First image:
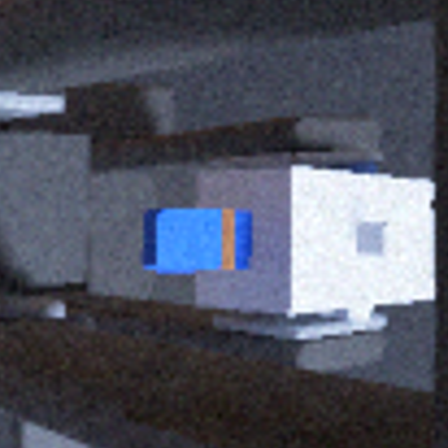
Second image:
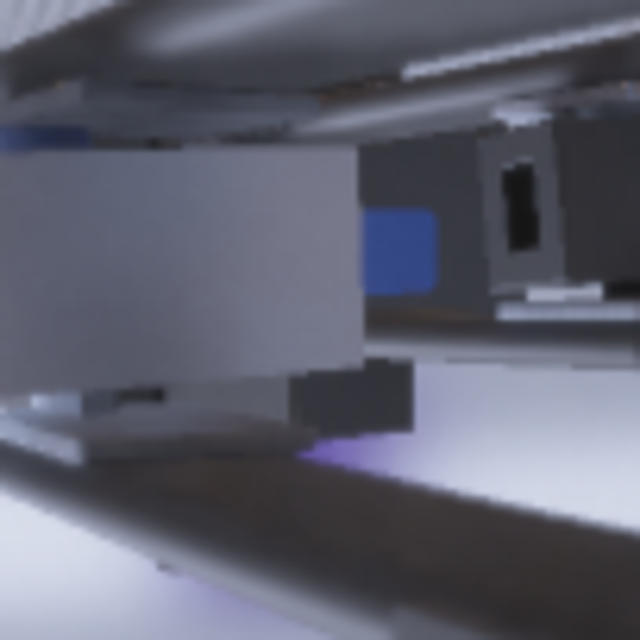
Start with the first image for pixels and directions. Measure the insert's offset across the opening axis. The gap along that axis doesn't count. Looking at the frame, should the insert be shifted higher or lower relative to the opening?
Higher
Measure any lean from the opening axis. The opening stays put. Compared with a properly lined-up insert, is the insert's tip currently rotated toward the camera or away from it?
The tip is rotated 5° toward the camera.
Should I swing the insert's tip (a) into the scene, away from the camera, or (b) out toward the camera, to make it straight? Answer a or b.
a
